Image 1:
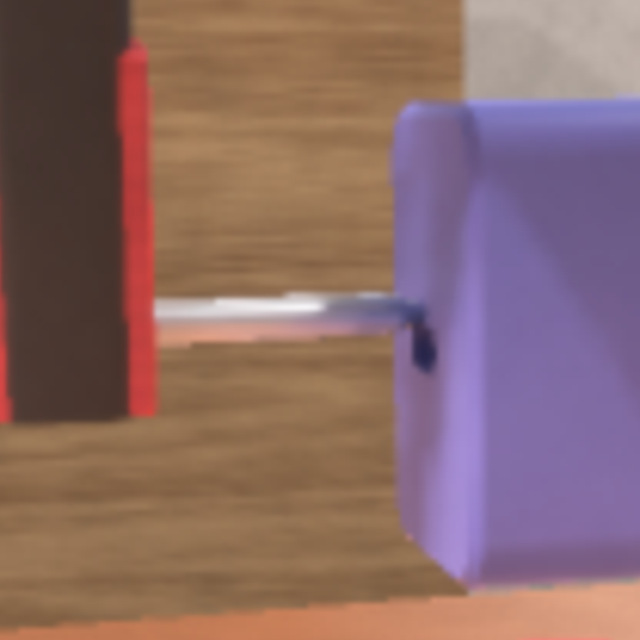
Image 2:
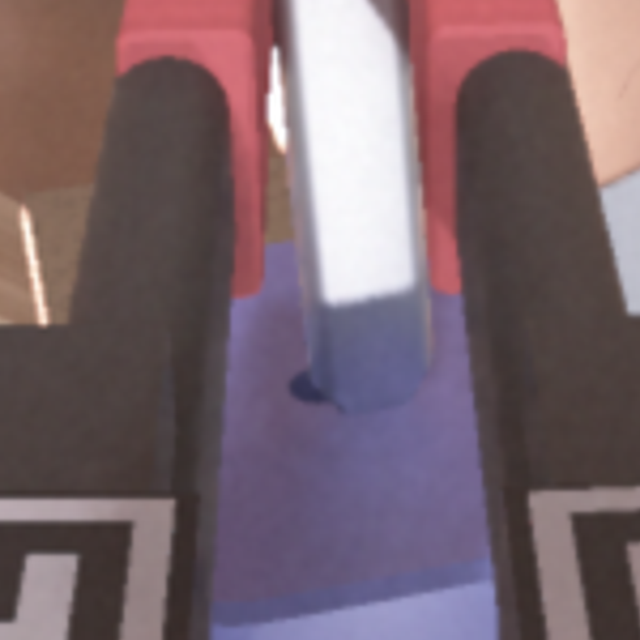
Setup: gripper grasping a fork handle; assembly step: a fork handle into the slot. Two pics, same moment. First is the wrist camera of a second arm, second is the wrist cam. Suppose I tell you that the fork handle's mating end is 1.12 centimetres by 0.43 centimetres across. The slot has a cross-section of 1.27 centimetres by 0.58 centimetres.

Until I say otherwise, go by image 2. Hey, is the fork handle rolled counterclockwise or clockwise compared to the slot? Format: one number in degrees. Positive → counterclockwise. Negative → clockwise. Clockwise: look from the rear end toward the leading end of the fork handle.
1

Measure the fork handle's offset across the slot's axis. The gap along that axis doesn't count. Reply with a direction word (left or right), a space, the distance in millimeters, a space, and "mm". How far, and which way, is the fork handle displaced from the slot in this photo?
right 1.5 mm

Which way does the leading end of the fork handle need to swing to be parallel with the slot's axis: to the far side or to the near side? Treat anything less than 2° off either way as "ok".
ok

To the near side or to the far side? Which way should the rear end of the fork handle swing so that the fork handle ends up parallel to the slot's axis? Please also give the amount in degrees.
0°

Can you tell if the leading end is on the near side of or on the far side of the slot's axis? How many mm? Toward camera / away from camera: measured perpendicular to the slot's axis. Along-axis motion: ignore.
Near side, 4.1 mm

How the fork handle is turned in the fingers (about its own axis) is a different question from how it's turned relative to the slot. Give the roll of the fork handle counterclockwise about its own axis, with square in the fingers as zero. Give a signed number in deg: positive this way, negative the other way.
13

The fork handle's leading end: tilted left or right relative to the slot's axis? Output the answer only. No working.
Right
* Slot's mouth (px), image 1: (423, 347)
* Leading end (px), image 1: (419, 311)
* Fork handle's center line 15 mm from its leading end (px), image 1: (299, 316)
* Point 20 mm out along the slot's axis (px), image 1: (262, 355)
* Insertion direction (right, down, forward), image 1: [0.98, -0.07, 0.20]
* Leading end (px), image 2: (375, 402)
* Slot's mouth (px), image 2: (357, 379)
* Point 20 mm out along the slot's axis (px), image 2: (346, 191)
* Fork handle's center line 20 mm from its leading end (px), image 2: (358, 214)
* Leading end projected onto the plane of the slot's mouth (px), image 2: (375, 404)
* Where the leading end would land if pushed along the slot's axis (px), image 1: (421, 311)

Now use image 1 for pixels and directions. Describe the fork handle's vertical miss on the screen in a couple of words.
Too far up

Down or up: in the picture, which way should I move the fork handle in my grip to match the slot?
down
